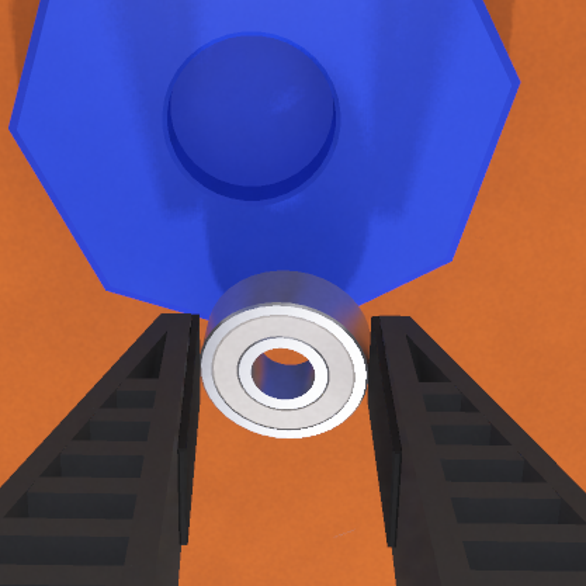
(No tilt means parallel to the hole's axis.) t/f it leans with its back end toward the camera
false

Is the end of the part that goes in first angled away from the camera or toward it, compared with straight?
toward

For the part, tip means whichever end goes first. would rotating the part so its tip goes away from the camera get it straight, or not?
yes

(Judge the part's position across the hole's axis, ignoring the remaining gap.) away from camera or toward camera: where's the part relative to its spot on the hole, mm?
away from camera, 26.2 mm

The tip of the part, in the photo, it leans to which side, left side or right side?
right

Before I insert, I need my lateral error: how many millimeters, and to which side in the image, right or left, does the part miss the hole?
4.2 mm, right

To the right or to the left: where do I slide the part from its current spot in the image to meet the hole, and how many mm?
To the left, 4.2 mm
